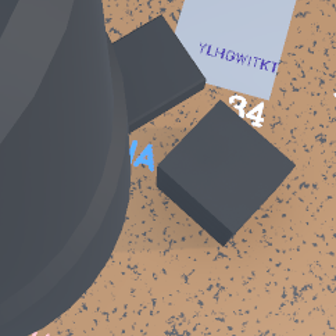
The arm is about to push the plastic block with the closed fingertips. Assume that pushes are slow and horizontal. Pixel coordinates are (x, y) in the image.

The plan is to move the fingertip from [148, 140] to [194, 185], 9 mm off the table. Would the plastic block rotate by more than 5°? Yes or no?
Yes
